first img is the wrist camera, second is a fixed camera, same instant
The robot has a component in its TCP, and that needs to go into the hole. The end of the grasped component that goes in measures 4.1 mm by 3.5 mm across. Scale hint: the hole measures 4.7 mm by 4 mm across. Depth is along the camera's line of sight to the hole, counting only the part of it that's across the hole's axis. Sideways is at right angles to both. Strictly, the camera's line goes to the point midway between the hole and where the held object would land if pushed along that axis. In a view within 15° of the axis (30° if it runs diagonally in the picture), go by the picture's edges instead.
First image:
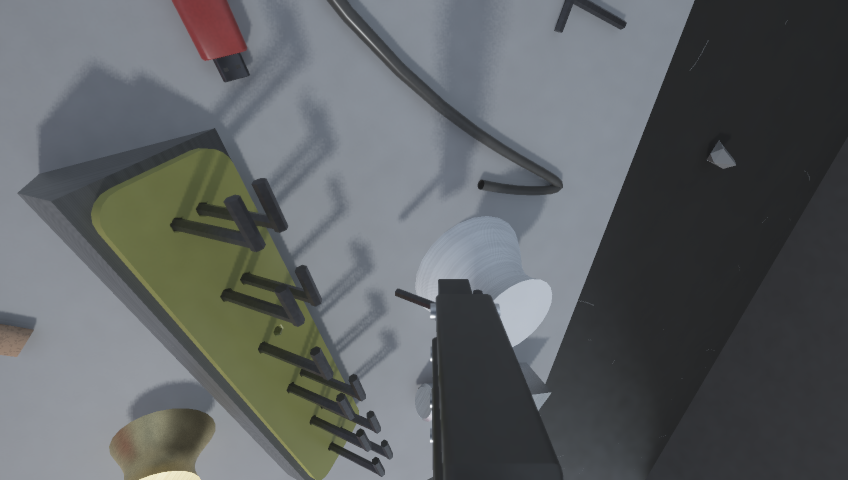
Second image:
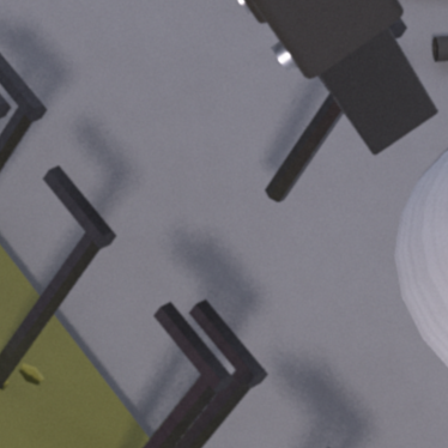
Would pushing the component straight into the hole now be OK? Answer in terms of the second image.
Not yet. Swing the component's tail end 3° to the right and 6° further from the camera, pivoting on its tip. Roll it 18° anticlockwise, as seen from its tail end. Move the component 15.3 mm to the left and 31.3 mm nearer to the camera. Then guide it straight in.
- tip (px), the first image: (396, 292)
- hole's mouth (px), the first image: (278, 330)
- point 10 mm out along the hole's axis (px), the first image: (295, 336)
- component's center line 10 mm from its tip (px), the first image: (415, 298)
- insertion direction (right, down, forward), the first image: [-0.90, -0.15, 0.41]
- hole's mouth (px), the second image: (31, 374)
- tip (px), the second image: (273, 196)
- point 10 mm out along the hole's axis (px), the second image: (60, 334)
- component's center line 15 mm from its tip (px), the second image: (316, 132)
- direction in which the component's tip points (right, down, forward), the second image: [-0.43, 0.70, 0.57]
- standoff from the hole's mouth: 40.6 mm
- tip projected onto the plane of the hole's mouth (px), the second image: (152, 354)
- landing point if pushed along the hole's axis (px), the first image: (326, 274)

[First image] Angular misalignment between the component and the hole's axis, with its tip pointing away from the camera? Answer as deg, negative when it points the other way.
+4

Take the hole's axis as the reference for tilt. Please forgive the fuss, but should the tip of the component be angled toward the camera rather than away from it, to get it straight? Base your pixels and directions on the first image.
Yes
